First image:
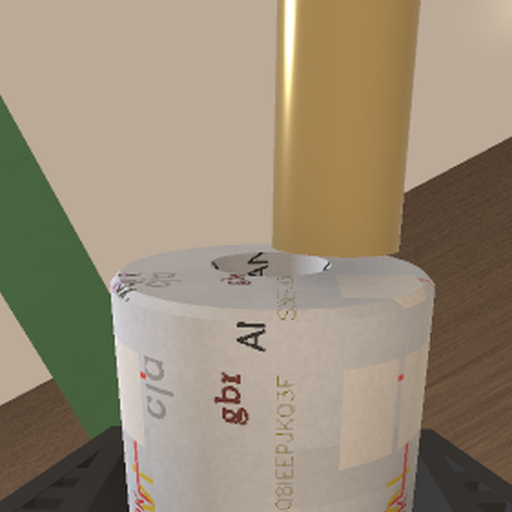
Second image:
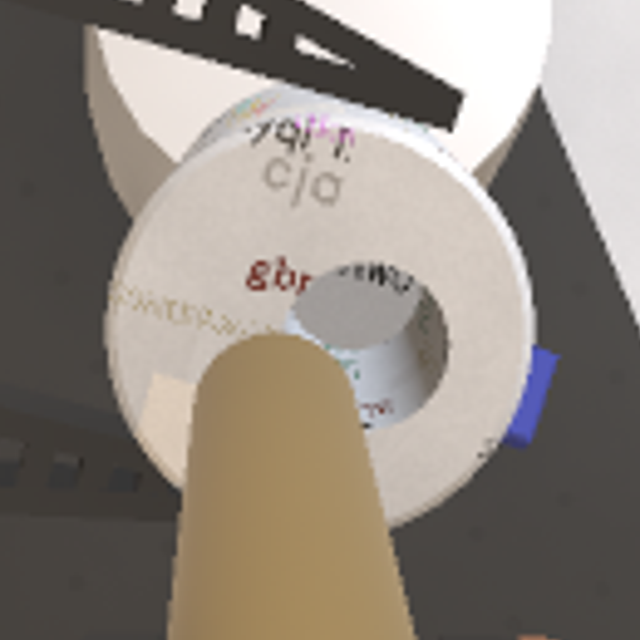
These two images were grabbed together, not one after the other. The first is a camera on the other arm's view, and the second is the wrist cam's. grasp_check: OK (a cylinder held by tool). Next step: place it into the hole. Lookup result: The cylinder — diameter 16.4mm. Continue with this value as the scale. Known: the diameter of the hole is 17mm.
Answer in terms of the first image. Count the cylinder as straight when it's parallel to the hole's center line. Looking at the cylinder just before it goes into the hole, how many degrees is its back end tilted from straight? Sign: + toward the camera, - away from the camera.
-2.1°

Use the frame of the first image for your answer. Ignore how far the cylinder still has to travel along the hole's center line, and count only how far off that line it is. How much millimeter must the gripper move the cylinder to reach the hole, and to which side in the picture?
8.6 mm to the left

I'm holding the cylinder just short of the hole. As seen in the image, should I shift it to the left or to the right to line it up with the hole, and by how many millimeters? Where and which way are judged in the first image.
To the left, 8.6 mm

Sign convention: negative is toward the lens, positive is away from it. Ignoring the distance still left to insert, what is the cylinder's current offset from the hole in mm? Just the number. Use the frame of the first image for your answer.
-6.6

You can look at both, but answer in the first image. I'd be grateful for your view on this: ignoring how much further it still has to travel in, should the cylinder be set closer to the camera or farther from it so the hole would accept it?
farther

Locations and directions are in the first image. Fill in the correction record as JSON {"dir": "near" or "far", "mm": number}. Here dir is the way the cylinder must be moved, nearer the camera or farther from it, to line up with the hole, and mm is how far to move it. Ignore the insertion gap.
{"dir": "far", "mm": 6.6}
